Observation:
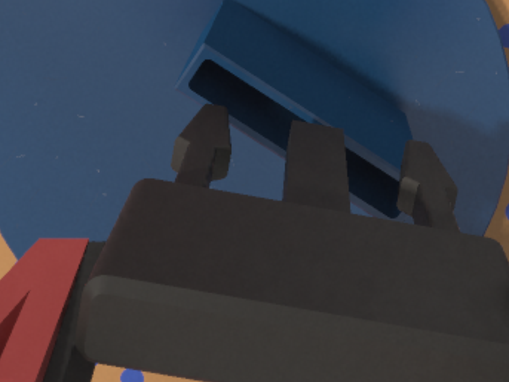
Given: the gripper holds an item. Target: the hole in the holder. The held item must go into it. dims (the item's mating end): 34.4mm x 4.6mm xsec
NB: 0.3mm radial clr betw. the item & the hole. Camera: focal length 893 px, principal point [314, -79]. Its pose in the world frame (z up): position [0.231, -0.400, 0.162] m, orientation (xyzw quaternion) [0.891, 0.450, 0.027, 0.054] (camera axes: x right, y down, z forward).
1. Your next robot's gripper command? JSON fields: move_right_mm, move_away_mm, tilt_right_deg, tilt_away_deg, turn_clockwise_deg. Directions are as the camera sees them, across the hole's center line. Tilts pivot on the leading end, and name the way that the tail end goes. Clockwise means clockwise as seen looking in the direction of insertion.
{"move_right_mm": -1.8, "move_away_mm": 1.8, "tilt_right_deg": 0, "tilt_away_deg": 0, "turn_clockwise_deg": 23}
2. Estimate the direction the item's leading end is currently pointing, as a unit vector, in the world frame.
[0.00, 0.00, -1.00]
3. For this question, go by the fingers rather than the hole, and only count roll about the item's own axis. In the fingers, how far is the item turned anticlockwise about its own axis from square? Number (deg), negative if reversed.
-10
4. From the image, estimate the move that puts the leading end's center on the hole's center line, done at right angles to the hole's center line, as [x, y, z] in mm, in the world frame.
[0.4, -2.5, 0.0]
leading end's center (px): [314, 139]
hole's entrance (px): [301, 139]
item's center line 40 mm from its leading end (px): [314, 303]
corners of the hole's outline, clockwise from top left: [206, 56], [415, 192], [394, 221], [185, 86]
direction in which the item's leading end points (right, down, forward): [0.00, -0.12, 0.99]
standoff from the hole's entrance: 5 mm
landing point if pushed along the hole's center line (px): [314, 127]
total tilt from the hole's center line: 0°
